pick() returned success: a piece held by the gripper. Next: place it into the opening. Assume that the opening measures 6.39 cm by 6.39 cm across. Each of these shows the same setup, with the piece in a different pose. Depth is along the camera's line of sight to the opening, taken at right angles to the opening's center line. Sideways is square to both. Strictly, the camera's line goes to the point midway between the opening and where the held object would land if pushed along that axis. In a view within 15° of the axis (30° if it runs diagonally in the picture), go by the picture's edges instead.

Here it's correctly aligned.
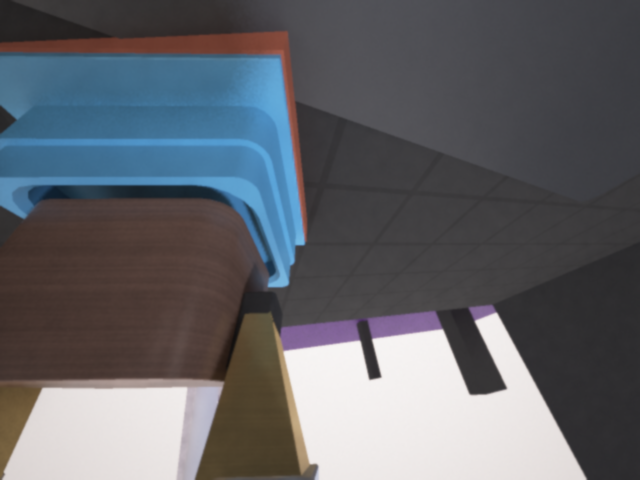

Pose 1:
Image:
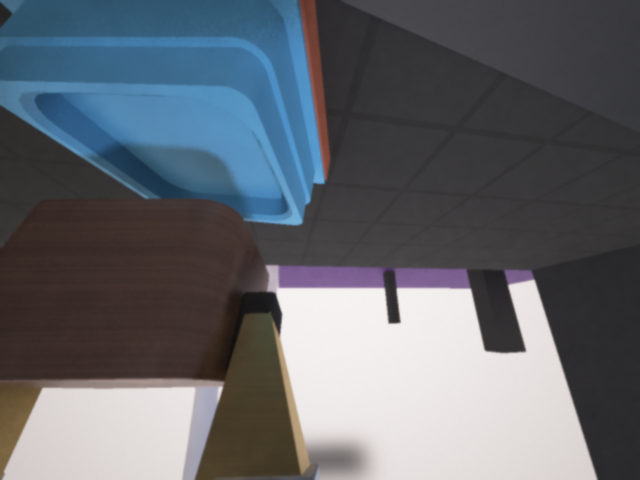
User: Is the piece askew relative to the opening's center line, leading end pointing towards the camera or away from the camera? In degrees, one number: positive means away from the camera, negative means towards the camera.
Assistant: 15
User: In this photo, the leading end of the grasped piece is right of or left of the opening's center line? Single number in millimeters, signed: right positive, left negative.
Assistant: 4.6

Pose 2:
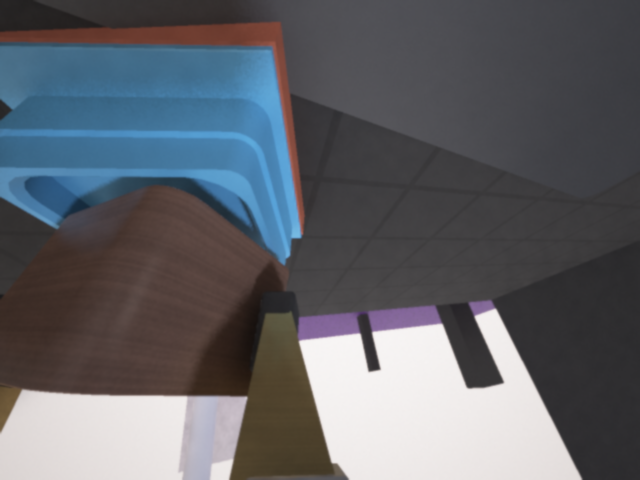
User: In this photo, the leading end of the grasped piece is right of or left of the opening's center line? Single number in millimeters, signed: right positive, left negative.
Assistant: 5.6
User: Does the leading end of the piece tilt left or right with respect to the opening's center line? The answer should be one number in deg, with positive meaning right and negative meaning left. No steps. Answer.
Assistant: 4

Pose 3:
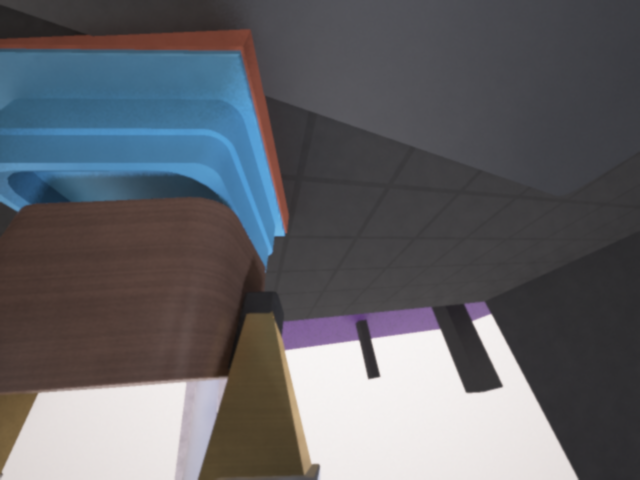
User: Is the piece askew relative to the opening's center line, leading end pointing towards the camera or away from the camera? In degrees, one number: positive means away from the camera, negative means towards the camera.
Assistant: -1
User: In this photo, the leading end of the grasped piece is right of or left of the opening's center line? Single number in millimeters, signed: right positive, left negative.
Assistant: 6.8
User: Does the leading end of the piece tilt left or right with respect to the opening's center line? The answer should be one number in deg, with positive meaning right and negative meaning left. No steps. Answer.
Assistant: -4

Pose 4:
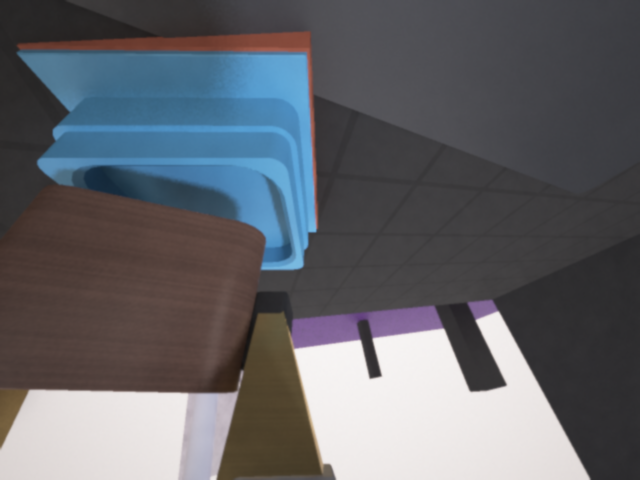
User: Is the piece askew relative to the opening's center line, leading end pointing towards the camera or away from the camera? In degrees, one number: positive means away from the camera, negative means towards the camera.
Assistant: -4
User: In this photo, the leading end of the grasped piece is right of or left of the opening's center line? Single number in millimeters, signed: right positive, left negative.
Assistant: -7.3
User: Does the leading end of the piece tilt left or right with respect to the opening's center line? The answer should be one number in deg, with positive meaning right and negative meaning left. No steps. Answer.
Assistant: 1

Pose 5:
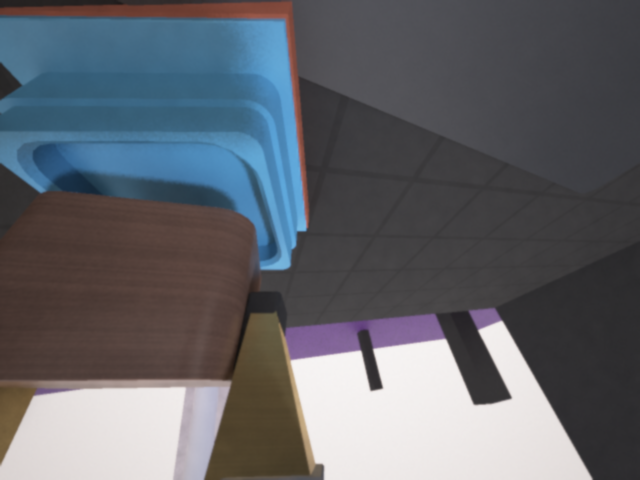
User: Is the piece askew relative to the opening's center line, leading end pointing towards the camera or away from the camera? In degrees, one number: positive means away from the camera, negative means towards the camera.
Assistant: -2
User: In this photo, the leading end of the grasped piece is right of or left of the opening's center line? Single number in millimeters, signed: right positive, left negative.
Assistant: 2.3
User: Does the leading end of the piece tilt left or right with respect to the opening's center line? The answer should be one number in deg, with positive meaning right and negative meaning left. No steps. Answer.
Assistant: -1

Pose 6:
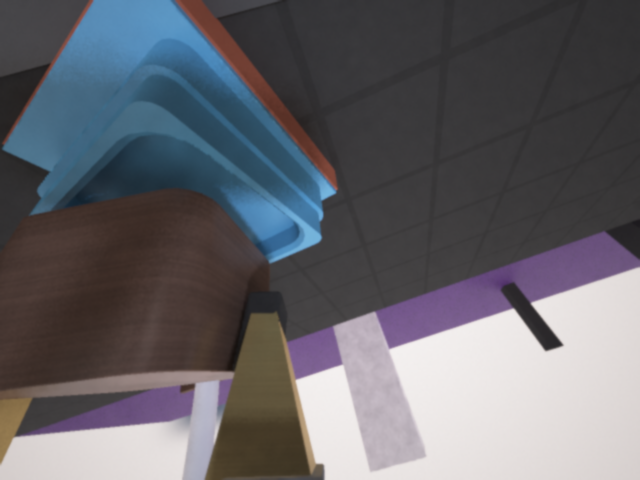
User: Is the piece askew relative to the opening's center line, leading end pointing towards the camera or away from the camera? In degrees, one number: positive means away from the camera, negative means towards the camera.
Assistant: -2
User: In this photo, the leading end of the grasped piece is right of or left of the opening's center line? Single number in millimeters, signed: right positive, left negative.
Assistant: -5.4
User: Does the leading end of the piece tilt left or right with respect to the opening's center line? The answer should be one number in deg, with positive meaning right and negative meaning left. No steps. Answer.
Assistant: -1

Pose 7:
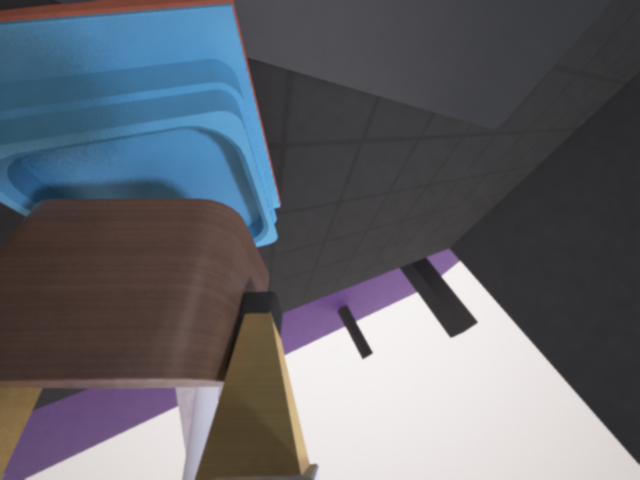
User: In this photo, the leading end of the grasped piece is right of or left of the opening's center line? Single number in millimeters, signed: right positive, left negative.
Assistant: 2.7
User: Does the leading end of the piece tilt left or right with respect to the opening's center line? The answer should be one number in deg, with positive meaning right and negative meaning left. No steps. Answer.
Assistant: 16
